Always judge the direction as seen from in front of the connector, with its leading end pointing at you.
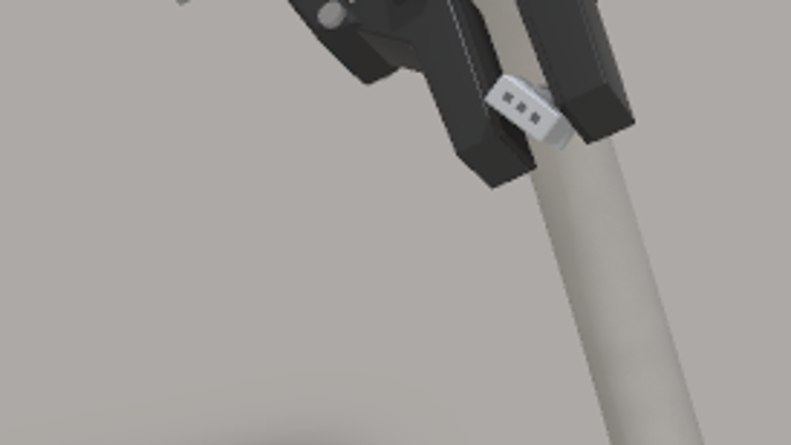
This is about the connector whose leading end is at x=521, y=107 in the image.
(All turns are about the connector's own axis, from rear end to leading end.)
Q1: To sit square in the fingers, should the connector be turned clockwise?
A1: Yes
